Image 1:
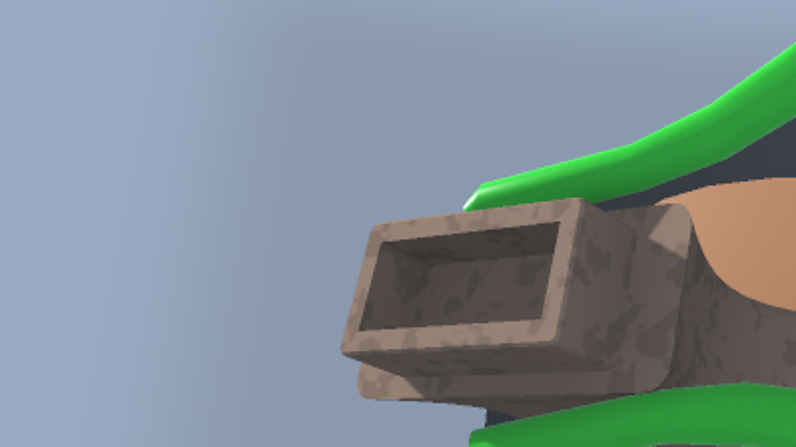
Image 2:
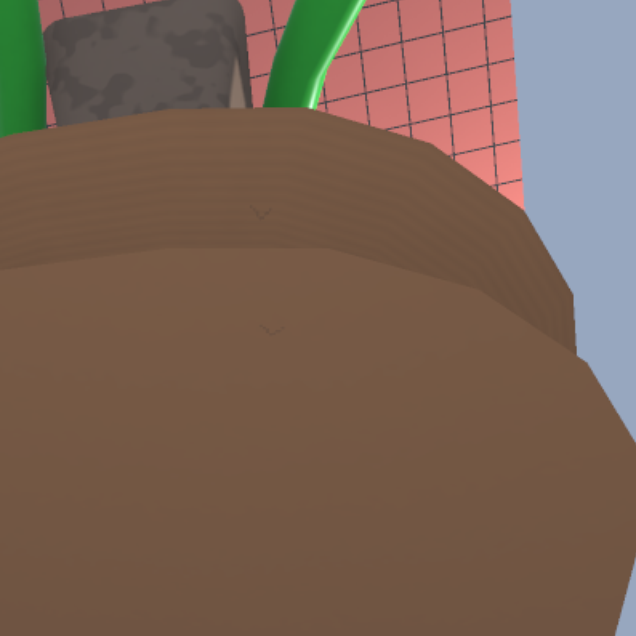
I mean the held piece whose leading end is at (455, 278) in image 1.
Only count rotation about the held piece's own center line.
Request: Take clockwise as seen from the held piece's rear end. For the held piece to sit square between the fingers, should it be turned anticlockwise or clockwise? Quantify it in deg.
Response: Clockwise, 13°

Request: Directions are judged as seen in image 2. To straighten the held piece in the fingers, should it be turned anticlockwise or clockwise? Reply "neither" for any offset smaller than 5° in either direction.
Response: Clockwise

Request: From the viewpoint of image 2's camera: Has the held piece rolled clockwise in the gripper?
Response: No
